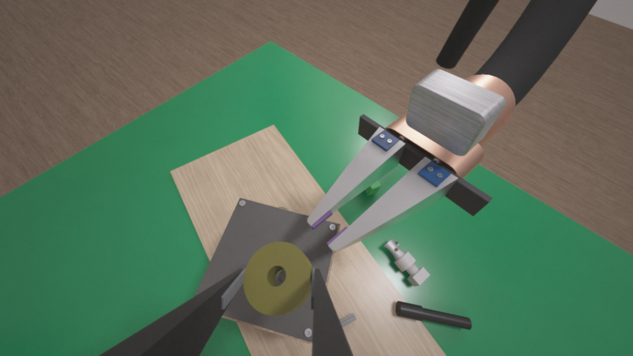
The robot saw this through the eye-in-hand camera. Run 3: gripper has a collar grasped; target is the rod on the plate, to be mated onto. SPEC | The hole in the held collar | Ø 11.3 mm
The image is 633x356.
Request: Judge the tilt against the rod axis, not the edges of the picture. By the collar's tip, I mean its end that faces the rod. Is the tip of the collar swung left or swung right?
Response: It's swung right.
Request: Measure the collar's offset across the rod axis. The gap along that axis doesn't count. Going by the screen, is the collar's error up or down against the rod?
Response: The error is down on the screen.
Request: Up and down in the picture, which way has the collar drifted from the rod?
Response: Down
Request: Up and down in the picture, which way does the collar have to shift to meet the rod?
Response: Up
